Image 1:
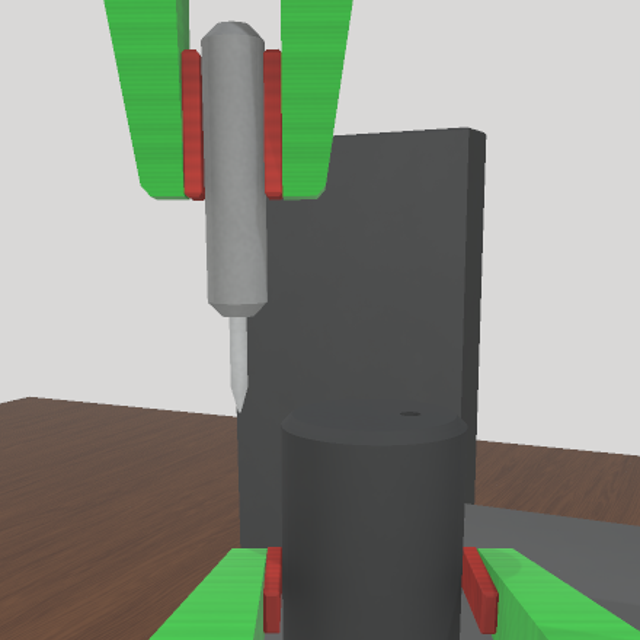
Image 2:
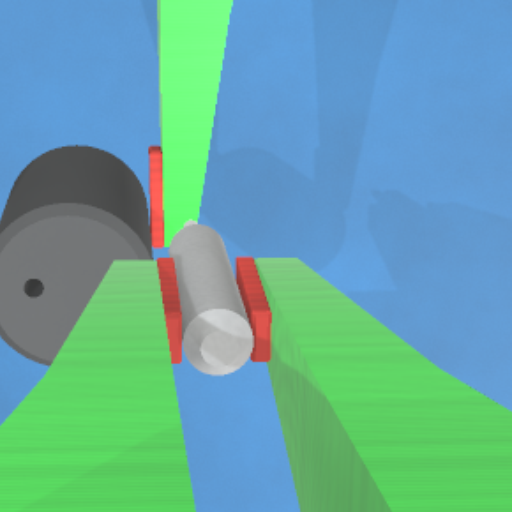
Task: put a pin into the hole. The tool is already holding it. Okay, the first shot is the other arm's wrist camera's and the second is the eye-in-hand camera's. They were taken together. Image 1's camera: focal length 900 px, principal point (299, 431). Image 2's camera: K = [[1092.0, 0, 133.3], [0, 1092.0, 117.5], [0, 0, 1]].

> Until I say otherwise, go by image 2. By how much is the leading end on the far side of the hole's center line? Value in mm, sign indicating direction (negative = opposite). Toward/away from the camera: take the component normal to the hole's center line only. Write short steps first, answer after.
Image 2: leading end at (189, 220), hole at (33, 288)
Image 1: leading end at (239, 411), hole at (410, 413)
Let g be the gap along the axis, d the offset away from image 2's camera, and s the offset to the right in image 2
s ≈ 26.3 mm
In image 2 it looks -15.9 mm out along the axis: 0.35 g + 0.92 d - 0.19 s = -15.9
In image 1 it looks -0.2 mm out along the axis: 0.98 g + 0.2 d - 0.02 s = -0.2
Solving: g = 3.0 mm, d = -13.0 mm
Answer: -13.0

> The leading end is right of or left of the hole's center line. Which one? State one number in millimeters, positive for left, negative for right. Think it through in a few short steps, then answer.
Leading end at (189, 220), hole at (33, 288)
Gap along the axis ≈ 2.8 mm
Pushed straight in, it lands at (188, 216)
Its miss has a component of 154.1 px right
Scale that way ≈ 5.85 px/mm
Offset = 154.1 / 5.85 = 26.3 mm
Answer: -26.3

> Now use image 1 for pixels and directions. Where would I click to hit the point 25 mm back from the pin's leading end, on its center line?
(236, 239)

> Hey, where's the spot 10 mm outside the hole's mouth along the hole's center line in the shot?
(412, 352)

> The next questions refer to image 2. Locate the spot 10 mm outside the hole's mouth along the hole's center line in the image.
(29, 309)

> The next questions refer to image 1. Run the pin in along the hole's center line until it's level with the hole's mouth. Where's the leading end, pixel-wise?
(240, 430)
